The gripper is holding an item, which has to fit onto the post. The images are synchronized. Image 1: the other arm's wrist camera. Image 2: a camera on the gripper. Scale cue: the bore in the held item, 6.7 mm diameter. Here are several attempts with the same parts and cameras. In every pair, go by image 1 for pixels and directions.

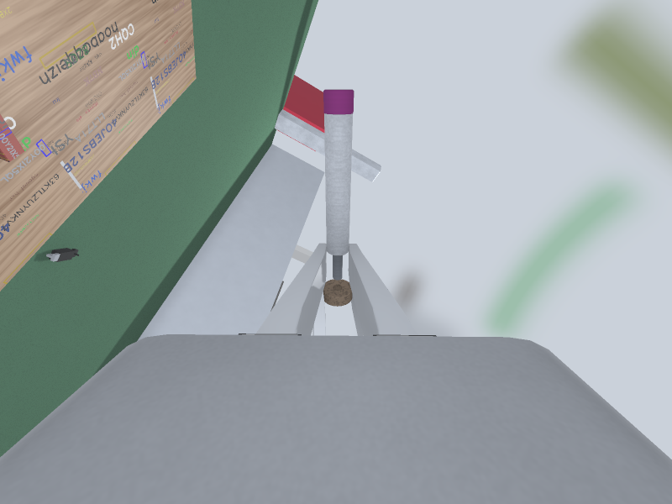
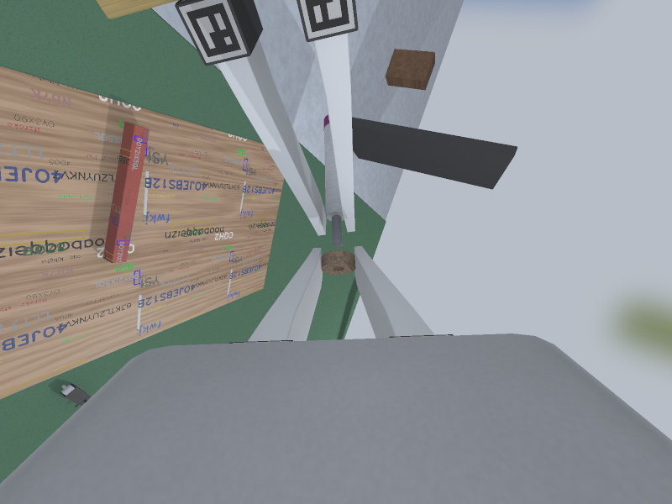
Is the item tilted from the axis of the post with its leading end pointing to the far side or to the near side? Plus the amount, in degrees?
0°

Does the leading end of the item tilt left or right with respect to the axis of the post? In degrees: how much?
0°

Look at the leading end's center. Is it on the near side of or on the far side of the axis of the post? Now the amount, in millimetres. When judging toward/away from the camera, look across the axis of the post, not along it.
0.0 mm
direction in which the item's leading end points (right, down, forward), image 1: [0.00, -0.86, -0.51]

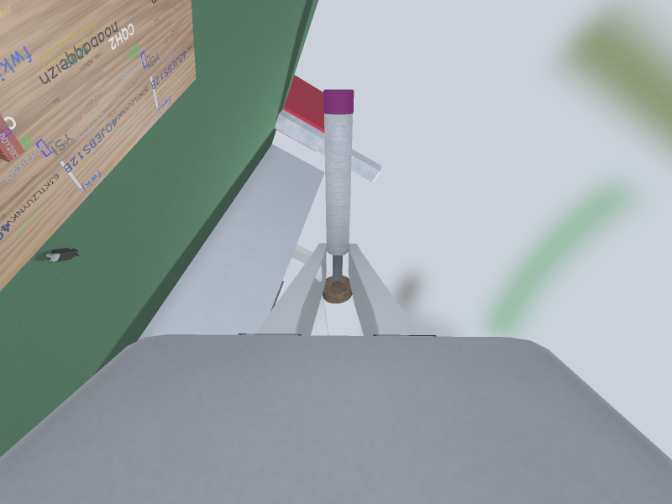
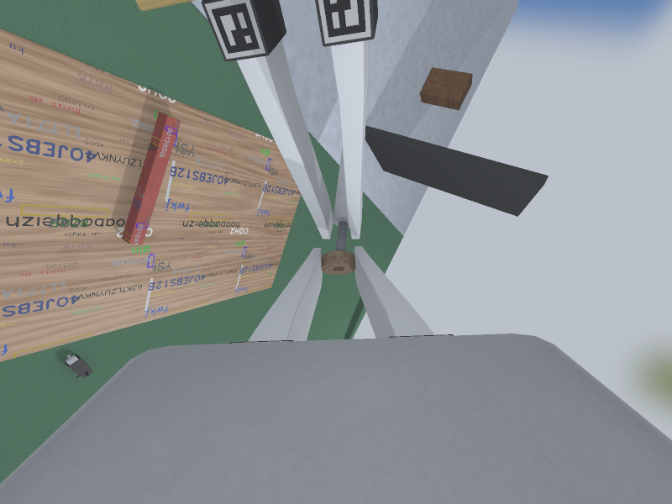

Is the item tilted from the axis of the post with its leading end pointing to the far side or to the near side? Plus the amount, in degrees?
near side, 3°

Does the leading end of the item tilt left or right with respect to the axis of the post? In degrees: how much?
left, 7°

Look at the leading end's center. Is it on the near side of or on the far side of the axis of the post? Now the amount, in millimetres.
near side, 1.0 mm
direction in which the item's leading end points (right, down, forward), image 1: [-0.12, -0.83, -0.55]
